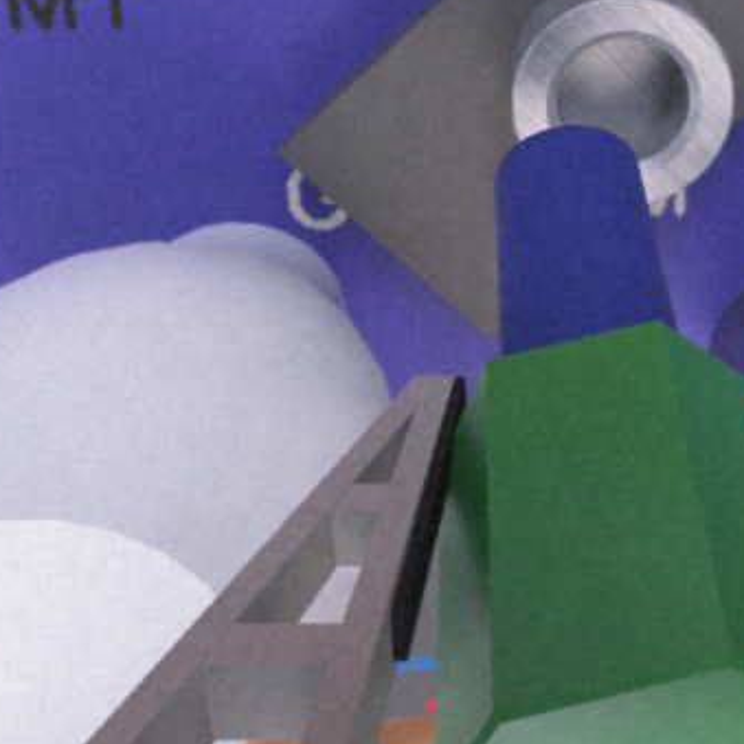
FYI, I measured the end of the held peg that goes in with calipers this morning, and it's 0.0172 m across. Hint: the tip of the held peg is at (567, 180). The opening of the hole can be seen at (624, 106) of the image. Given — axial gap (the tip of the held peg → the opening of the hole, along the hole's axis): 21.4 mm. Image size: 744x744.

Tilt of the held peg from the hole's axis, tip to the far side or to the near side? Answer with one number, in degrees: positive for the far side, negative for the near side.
-20
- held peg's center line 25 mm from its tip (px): (593, 372)
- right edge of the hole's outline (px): (690, 92)
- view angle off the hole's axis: 22°
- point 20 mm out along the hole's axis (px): (643, 165)
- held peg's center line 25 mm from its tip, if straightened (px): (580, 303)
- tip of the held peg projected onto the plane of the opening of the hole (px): (560, 113)
